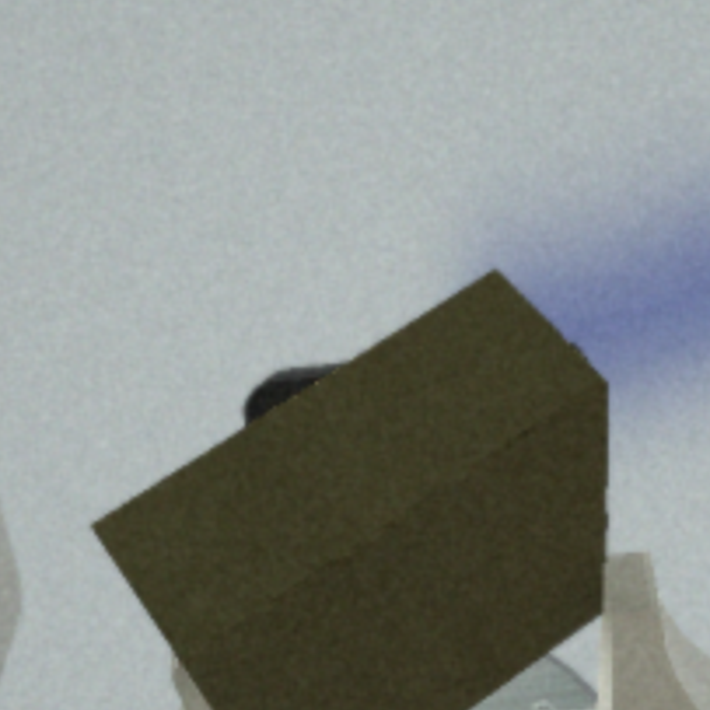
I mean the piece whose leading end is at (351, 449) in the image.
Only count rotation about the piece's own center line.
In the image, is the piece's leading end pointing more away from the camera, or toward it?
Toward

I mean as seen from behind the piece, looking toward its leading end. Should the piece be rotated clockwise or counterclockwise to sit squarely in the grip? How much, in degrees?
Counterclockwise, 31 degrees

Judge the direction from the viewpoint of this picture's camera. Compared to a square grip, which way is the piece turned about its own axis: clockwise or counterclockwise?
Counterclockwise

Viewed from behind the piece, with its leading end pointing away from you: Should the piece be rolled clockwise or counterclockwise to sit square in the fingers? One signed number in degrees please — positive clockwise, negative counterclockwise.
-31

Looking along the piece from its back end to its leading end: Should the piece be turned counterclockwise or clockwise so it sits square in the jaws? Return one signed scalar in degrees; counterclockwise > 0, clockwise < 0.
31
